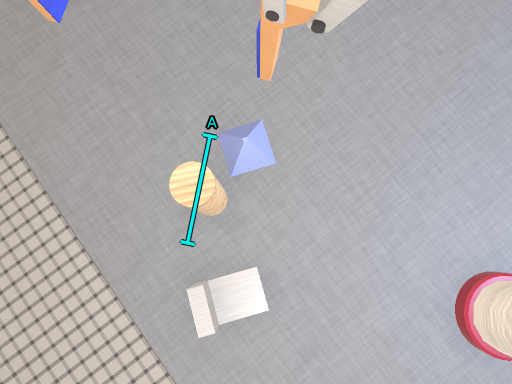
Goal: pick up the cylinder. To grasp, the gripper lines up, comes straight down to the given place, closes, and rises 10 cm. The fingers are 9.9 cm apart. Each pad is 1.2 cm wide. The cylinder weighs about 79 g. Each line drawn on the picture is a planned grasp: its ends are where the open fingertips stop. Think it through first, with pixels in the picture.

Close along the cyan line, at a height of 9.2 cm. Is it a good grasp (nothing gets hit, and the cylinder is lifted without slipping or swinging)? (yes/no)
Open fingertips: (187, 243) and (210, 136)
Way in: clear.
The fingers overlap it by 2.3 cm from their tips.
Width at the pads: 3.7 cm
Once gripped, the pads press on it head-on.
Weight: about 79 g
Center of mass: (203, 193), 0.2 cm horizontally from the middle of where it's gripped
The pads can hold that.
Answer: yes
